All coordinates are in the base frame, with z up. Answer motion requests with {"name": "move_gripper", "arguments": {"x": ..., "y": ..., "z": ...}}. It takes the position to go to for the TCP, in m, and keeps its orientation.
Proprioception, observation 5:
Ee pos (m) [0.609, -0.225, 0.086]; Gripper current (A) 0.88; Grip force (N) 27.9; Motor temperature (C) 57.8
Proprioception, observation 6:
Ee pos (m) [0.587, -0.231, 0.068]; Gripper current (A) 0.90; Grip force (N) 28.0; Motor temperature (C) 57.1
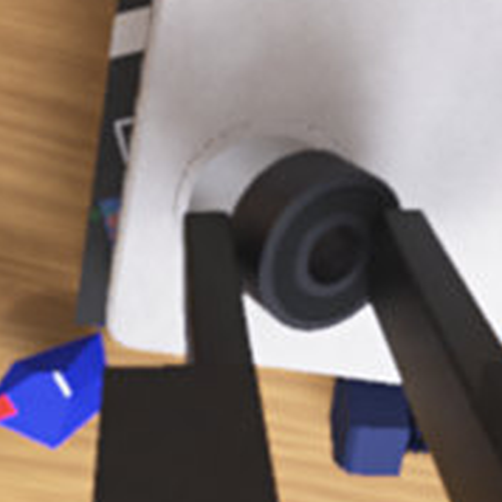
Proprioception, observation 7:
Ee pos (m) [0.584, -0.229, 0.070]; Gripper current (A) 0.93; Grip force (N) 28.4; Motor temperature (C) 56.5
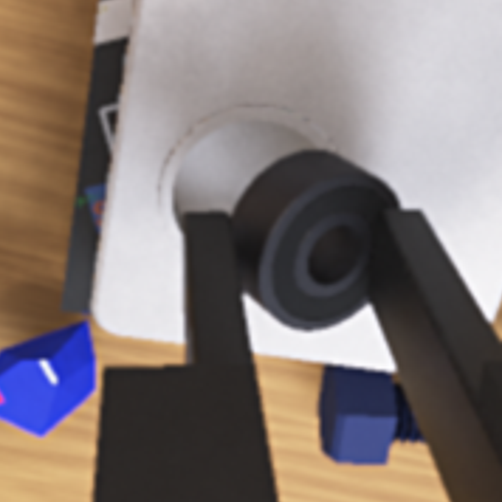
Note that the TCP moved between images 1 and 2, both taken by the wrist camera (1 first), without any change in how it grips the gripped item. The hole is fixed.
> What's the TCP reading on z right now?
0.070 m
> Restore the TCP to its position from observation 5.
{"name": "move_gripper", "arguments": {"x": 0.609, "y": -0.225, "z": 0.086}}
